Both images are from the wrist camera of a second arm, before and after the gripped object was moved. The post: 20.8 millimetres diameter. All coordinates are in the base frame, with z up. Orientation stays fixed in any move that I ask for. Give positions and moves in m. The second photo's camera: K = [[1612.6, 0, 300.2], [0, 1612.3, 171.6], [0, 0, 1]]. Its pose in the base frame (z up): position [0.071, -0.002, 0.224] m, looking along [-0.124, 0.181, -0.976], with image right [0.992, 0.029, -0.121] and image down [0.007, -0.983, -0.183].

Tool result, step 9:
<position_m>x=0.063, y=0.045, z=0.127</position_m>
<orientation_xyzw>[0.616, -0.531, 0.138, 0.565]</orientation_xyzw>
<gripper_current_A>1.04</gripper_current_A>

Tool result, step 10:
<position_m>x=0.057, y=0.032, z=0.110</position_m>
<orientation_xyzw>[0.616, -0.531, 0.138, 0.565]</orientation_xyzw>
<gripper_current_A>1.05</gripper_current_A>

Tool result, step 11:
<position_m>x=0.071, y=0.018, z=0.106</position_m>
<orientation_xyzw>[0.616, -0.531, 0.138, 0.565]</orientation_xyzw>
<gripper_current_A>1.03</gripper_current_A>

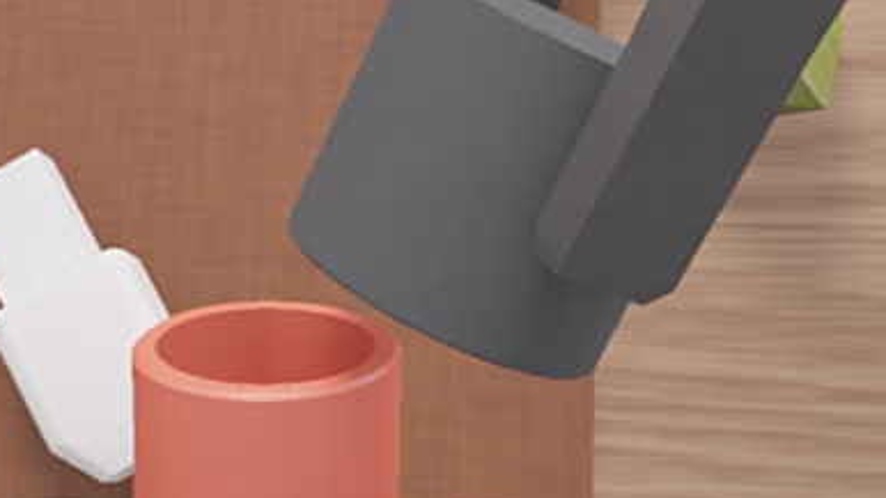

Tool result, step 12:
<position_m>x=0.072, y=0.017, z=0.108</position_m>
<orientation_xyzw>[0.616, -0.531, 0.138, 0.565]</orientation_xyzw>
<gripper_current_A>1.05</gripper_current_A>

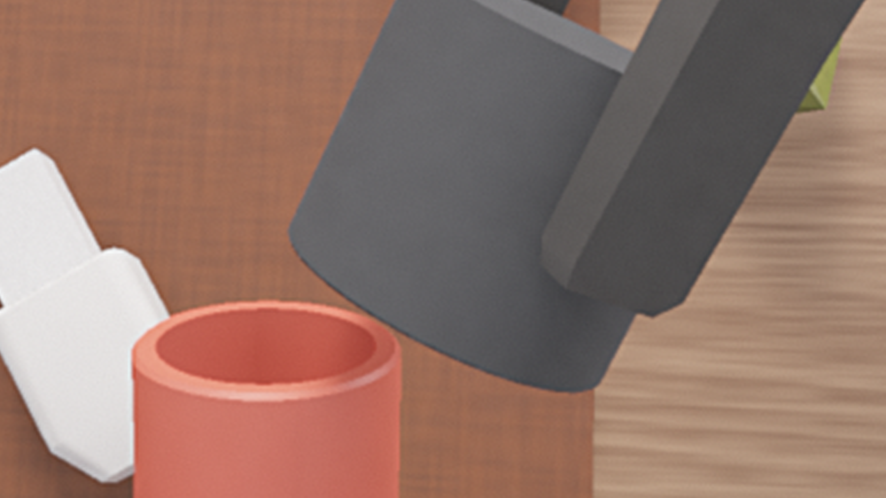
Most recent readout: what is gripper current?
1.05 A

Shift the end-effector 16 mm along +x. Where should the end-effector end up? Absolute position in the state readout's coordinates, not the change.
x=0.088, y=0.017, z=0.108
